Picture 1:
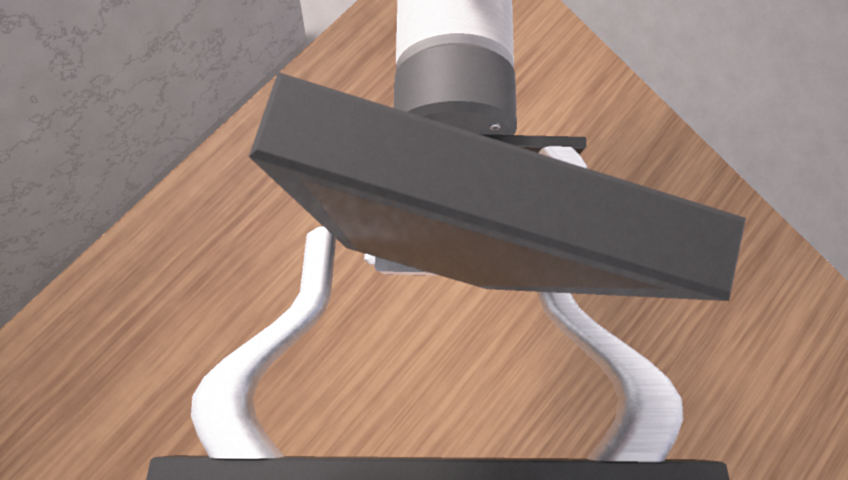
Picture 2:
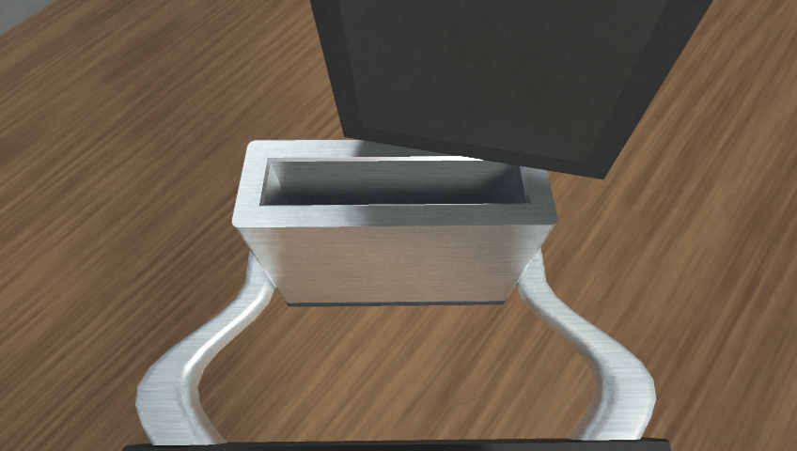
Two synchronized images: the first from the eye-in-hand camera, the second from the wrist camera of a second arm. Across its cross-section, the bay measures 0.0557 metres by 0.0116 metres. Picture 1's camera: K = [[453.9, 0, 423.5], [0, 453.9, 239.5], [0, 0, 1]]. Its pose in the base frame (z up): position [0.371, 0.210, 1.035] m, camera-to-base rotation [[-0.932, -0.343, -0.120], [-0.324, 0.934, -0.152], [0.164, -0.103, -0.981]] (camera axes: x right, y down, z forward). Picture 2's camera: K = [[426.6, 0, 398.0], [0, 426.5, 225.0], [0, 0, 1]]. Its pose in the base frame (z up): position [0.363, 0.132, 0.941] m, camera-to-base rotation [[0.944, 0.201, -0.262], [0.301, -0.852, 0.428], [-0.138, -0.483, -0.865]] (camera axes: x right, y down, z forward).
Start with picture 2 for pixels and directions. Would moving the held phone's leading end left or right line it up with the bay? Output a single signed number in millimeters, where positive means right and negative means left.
-15.2
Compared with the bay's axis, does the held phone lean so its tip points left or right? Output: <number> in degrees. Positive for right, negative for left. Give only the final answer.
3.5
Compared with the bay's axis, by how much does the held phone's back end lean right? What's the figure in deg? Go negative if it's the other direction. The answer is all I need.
-3.5
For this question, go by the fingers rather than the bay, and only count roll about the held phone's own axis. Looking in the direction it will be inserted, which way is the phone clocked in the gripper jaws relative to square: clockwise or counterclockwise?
Clockwise
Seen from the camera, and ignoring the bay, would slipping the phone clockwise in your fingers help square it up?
No
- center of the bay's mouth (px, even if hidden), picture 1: (462, 243)
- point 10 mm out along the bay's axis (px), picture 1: (465, 240)
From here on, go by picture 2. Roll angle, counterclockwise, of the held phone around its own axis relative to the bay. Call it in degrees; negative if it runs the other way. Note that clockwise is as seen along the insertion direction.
-15.2
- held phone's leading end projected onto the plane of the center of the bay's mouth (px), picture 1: (420, 257)
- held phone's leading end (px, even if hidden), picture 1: (420, 256)
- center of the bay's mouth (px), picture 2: (395, 180)
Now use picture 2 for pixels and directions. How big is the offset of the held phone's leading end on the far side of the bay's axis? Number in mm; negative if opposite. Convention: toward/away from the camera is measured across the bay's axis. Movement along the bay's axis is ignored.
8.1
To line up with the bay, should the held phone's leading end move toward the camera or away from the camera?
toward
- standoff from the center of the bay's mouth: 5.3 mm
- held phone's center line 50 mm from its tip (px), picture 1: (435, 245)
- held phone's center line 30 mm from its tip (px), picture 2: (488, 11)
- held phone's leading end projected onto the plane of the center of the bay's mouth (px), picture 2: (467, 158)
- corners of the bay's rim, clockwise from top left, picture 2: (270, 159), (519, 158), (527, 201), (262, 203)
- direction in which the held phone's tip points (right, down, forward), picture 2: [0.06, 0.49, 0.87]
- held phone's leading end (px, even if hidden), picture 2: (470, 142)
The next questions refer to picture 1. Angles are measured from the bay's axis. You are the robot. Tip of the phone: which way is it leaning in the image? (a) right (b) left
b
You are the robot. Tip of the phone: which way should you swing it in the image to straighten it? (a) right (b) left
a
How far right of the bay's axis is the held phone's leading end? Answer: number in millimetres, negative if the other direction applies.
-16.3
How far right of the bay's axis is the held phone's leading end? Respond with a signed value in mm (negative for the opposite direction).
-16.3
